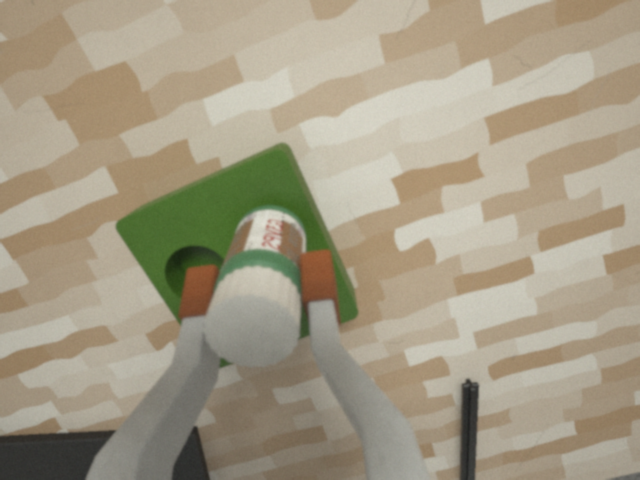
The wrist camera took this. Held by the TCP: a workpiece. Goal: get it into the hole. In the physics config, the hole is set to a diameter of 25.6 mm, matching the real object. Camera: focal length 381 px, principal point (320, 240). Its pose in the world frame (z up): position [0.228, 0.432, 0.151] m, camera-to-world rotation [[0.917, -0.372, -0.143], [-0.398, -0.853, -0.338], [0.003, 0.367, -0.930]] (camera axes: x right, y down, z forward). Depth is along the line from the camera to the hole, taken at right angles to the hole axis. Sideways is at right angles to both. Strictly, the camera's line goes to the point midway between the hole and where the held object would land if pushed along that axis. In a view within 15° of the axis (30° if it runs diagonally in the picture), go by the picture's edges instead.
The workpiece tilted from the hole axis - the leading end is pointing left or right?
left
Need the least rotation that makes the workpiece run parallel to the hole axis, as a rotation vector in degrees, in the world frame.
[-7, 2, 0]
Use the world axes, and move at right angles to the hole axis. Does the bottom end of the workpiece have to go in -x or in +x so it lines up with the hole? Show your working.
Move right ≈ -17.2 mm, along [0.61, -0.79, 0.00]
Move away from the camera ≈ 30.3 mm, along [-0.79, -0.61, 0.00]
x: -17.2 × 0.61 + 30.3 × -0.79 = -34.4 mm
=> -x
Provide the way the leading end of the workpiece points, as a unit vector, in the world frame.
[0.04, 0.11, -0.99]
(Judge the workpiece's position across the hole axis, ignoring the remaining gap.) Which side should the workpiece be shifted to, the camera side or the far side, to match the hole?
The far side, 30.3 mm.
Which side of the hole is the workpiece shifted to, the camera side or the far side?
The camera side, 30.3 mm.
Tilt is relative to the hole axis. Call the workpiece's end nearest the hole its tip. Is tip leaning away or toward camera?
toward
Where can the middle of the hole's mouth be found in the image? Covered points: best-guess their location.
(198, 275)
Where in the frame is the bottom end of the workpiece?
(272, 234)
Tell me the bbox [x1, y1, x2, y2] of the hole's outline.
[164, 245, 231, 304]
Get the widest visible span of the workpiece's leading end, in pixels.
57
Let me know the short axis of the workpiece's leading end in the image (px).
49
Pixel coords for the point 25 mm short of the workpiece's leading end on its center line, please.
(264, 272)
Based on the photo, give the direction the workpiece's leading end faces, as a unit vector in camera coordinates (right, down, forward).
[-0.01, -0.48, 0.88]
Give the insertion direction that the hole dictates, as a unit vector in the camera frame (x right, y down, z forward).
[0.00, -0.37, 0.93]
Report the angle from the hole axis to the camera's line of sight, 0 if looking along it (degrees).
32
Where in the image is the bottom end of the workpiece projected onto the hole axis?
(195, 279)
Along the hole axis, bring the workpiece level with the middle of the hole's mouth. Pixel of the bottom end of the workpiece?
(273, 231)
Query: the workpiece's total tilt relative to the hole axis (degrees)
7
